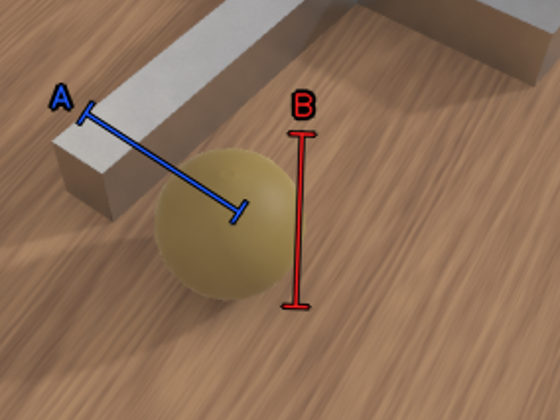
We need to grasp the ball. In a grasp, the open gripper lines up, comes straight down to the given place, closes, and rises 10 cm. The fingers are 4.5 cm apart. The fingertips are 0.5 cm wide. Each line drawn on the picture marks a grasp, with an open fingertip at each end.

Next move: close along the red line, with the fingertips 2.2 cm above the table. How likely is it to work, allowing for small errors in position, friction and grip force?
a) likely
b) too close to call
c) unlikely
c
